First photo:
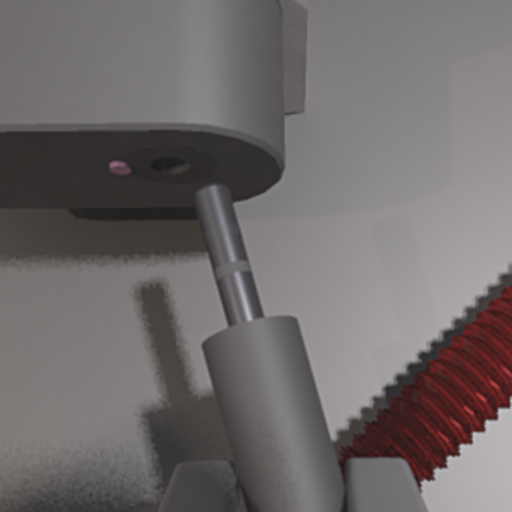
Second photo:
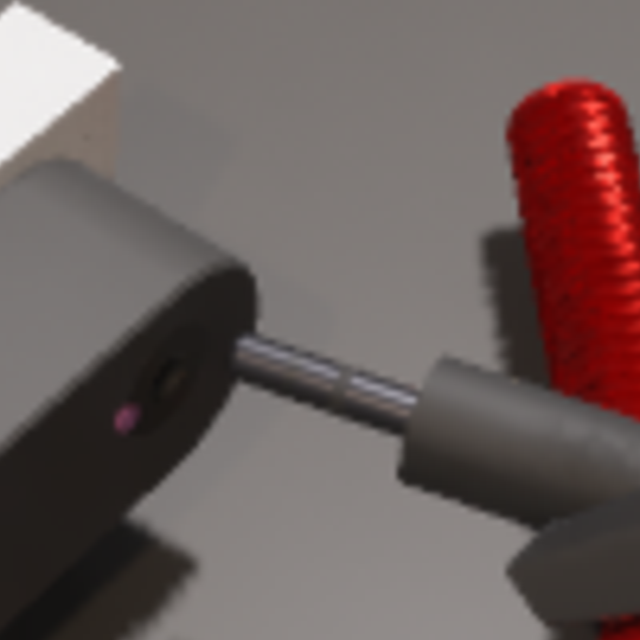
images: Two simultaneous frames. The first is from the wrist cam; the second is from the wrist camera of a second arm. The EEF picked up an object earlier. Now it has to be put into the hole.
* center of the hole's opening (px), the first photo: (169, 165)
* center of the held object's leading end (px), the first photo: (209, 188)
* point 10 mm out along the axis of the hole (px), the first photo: (171, 271)
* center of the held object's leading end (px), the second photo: (234, 353)
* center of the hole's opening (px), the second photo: (166, 379)
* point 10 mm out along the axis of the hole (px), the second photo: (282, 450)
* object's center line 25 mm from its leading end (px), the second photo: (574, 471)
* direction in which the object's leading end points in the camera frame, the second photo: [-0.93, -0.34, 0.17]
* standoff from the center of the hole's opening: 2.8 mm
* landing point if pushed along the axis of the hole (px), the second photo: (202, 333)
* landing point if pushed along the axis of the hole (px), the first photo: (208, 158)
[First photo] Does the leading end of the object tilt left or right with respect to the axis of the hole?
left
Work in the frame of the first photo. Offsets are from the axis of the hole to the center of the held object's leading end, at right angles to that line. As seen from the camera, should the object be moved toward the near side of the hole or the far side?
far
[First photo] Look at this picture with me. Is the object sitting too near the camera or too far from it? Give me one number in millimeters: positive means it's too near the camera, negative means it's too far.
+1.9 mm
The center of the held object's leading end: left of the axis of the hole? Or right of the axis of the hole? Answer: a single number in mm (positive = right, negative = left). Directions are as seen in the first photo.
+3.6
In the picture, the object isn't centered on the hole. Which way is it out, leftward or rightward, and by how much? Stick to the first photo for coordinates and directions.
Rightward, 3.6 mm
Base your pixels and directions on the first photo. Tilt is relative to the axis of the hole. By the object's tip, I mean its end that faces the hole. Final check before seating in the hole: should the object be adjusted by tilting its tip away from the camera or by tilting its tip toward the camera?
It should be adjusted by tilting its tip 2° toward the camera.
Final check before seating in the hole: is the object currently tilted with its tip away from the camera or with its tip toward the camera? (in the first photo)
It is tilted with its tip 2° away from the camera.
